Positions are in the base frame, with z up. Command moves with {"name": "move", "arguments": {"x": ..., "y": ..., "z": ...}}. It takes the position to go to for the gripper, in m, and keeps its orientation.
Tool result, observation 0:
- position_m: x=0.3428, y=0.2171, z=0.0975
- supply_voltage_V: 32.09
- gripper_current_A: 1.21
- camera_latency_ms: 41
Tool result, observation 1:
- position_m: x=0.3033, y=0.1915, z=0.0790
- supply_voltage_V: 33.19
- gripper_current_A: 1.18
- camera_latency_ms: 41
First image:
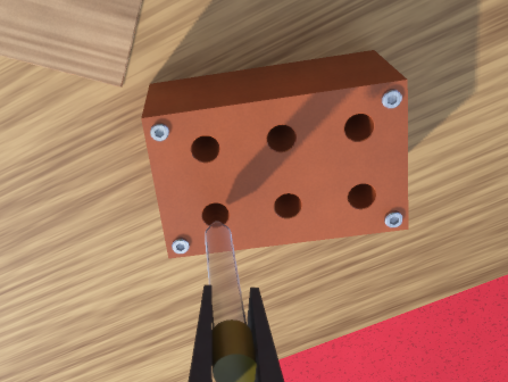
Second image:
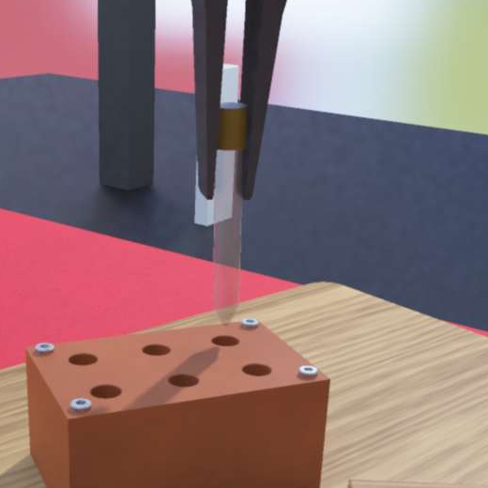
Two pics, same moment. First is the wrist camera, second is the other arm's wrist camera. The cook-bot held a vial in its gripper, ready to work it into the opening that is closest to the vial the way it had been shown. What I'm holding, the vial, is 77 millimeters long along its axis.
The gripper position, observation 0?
x=0.3428, y=0.2171, z=0.0975
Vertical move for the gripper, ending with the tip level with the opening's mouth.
{"name": "move", "arguments": {"x": 0.3033, "y": 0.1915, "z": 0.0729}}
